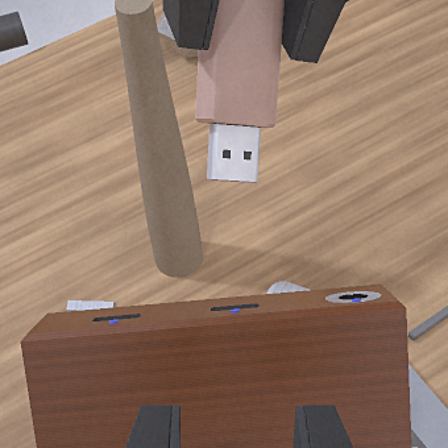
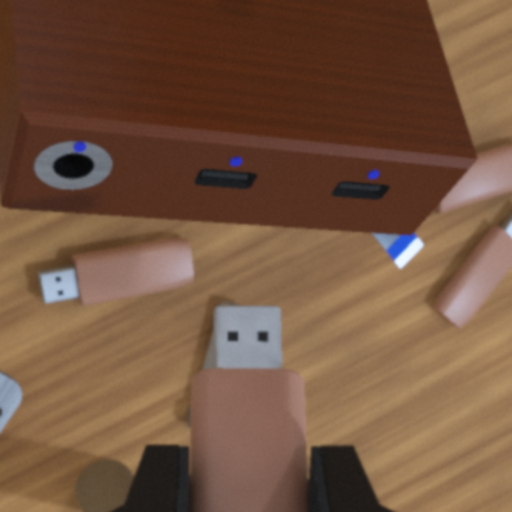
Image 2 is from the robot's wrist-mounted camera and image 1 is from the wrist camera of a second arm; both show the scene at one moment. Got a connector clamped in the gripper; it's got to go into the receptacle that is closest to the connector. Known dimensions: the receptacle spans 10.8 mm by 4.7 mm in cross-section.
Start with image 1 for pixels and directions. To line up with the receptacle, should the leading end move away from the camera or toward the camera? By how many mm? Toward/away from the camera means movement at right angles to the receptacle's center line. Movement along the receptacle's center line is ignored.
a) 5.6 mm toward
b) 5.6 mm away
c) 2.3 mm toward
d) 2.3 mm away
d
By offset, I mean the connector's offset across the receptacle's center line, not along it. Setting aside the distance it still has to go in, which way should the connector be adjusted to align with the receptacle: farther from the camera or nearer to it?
Farther
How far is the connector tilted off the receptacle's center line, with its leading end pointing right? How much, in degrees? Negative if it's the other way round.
-9
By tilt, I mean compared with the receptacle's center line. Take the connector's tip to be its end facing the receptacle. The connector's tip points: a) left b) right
a
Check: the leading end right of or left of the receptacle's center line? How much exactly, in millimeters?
Right, 1.8 mm
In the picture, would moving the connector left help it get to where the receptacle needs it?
Yes
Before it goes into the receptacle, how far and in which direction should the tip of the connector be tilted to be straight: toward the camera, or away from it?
2° away from the camera
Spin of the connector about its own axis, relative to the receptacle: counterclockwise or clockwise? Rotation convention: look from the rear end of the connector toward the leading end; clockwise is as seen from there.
Counterclockwise
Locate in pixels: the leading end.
[232, 181]
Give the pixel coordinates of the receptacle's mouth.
[234, 307]
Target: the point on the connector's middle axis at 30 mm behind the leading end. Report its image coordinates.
[241, 34]
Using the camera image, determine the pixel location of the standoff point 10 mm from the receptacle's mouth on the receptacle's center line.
[230, 263]
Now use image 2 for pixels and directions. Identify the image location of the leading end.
[247, 312]
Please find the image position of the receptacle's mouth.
[225, 179]
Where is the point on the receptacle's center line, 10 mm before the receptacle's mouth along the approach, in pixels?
[235, 227]
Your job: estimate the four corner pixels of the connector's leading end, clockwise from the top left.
[214, 304], [281, 305], [279, 319], [214, 318]
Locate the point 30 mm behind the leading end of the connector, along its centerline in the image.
[249, 490]
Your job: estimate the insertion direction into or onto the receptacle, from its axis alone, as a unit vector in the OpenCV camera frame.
[-0.16, -0.91, 0.39]
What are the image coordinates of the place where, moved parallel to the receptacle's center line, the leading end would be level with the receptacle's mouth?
[220, 170]
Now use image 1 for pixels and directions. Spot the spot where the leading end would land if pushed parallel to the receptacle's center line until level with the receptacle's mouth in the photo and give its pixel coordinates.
[243, 308]
